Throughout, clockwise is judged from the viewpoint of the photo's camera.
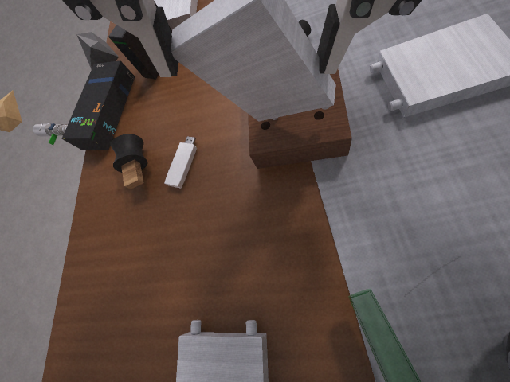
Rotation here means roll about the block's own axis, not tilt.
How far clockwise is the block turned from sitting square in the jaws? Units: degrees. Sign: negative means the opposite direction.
12
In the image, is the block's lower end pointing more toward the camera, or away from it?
away
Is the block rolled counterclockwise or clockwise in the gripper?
clockwise
